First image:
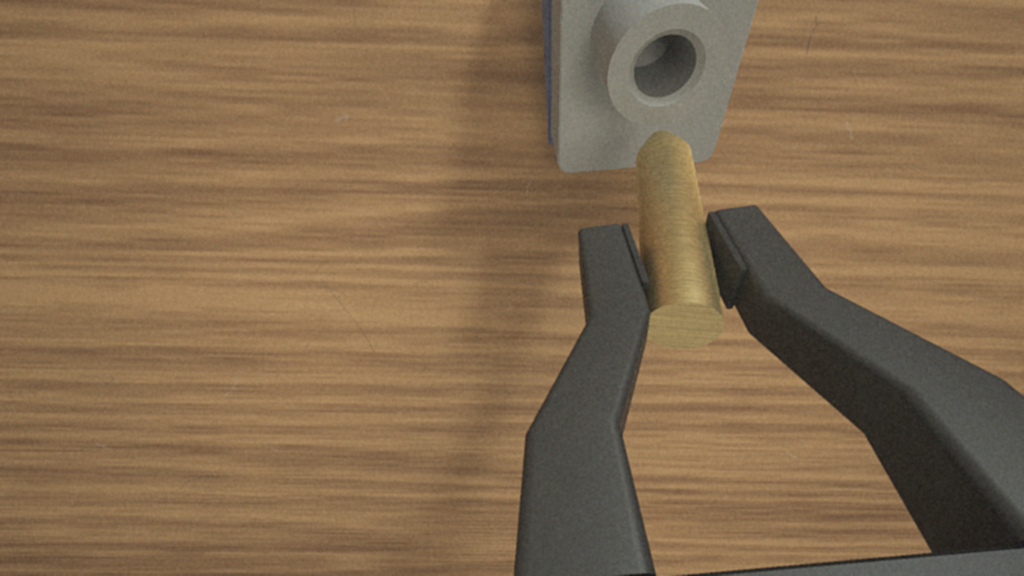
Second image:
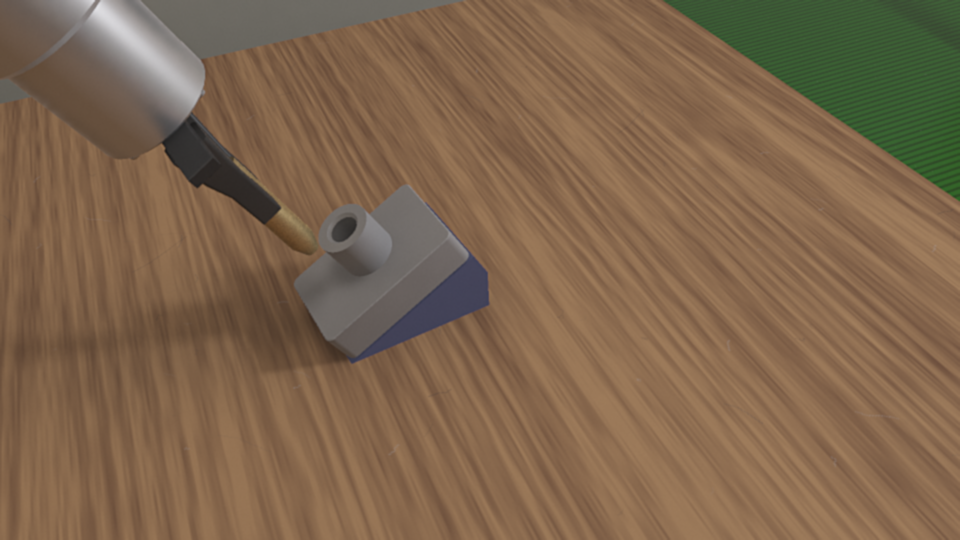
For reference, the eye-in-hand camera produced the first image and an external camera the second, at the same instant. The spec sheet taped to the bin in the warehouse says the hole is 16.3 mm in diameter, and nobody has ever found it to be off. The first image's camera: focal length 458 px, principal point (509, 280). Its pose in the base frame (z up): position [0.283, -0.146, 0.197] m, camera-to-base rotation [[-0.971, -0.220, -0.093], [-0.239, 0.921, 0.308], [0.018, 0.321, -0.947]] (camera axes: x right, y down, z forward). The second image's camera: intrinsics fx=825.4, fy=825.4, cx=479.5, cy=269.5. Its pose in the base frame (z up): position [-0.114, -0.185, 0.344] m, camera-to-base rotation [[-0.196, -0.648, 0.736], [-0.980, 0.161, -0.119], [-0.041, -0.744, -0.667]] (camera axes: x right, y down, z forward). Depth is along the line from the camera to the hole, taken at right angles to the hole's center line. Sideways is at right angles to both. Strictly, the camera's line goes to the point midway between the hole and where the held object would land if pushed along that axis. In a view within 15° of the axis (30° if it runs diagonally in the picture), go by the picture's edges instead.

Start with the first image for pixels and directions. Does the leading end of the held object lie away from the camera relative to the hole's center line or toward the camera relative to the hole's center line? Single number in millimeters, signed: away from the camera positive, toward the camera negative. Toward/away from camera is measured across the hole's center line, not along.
16.2
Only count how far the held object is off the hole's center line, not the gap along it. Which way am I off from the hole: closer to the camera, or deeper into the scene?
Deeper into the scene.
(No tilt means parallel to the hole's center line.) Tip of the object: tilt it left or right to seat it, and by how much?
Left by 10°
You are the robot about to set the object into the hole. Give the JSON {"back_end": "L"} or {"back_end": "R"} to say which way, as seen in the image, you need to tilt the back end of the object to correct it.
{"back_end": "R"}
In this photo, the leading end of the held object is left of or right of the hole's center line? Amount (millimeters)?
left, 10.6 mm
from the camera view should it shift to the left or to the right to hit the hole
to the right
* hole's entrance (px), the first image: (666, 70)
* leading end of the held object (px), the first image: (661, 142)
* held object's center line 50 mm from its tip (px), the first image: (675, 267)
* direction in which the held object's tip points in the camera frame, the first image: [0.16, -0.74, 0.66]
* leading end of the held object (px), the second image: (312, 249)
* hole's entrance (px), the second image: (342, 227)
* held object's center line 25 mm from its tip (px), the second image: (280, 220)
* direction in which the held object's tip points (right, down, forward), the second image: [0.55, 0.59, 0.60]
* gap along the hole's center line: 3.1 mm
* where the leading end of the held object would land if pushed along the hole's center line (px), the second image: (316, 252)
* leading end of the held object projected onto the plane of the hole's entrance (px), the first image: (658, 137)
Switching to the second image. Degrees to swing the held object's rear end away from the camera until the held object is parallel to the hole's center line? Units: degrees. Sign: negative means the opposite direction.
-12
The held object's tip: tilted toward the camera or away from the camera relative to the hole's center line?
toward
